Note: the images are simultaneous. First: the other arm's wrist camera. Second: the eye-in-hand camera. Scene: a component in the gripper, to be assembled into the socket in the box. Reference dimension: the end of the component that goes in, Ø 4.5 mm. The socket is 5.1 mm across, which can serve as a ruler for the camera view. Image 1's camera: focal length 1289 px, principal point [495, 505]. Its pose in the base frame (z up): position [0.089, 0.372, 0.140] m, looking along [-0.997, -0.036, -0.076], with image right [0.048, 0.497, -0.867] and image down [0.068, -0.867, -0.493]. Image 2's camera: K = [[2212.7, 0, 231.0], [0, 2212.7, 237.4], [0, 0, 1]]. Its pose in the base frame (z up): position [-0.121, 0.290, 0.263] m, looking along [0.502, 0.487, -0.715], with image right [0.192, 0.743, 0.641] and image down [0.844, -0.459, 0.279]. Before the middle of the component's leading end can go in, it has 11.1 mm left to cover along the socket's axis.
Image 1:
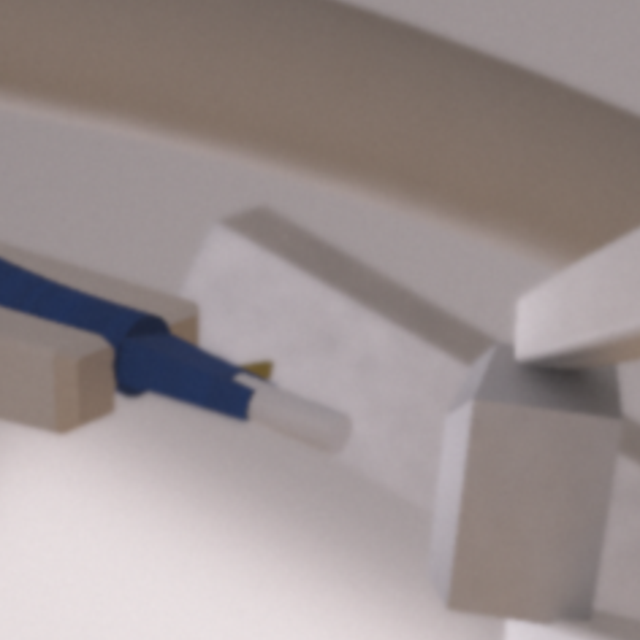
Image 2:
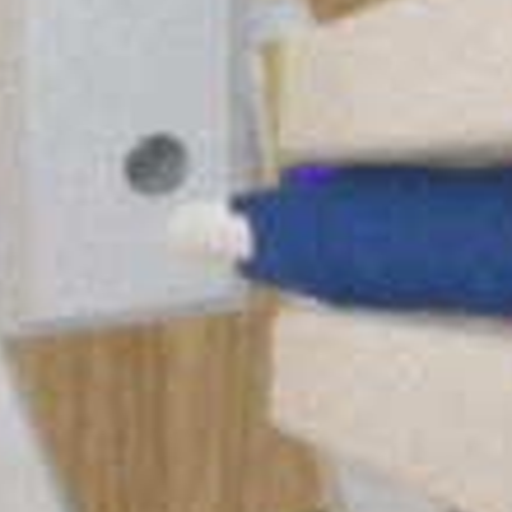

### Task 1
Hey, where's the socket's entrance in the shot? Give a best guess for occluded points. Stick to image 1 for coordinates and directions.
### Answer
[451, 446]
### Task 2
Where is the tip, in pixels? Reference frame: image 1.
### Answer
[341, 435]
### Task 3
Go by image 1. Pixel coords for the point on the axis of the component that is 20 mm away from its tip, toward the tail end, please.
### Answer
[180, 371]
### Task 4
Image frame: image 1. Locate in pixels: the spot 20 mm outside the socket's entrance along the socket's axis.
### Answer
[257, 419]
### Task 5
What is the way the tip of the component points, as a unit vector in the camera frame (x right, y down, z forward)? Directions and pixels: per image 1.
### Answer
[0.89, 0.36, -0.30]
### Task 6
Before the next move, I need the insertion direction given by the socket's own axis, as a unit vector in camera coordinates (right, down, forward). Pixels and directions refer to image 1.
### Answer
[0.99, 0.14, -0.03]
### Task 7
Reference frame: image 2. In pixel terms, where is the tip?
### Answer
[196, 231]
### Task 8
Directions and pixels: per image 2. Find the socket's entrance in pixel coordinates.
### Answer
[156, 165]
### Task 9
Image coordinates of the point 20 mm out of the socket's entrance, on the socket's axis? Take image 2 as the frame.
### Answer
[236, 261]
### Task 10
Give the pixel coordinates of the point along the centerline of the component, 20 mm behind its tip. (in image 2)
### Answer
[323, 235]
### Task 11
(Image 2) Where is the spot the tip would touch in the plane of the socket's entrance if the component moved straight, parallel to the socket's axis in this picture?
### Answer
[154, 180]
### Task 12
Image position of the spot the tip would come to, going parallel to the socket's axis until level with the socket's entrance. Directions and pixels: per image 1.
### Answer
[450, 450]
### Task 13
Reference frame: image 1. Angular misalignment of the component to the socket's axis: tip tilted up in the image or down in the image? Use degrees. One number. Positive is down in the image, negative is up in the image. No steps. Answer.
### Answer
12
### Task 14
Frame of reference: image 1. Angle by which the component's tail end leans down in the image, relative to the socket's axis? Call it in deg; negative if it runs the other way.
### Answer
-12
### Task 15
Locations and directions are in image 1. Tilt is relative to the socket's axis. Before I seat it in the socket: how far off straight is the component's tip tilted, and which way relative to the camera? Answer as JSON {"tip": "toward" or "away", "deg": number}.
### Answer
{"tip": "toward", "deg": 17}
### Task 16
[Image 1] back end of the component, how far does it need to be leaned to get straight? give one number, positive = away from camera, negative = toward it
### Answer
-17°
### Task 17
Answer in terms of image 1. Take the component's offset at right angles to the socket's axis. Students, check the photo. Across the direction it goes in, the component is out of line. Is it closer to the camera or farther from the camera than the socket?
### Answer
Closer
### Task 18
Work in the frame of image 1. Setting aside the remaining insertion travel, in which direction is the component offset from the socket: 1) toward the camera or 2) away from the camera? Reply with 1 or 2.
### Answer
1
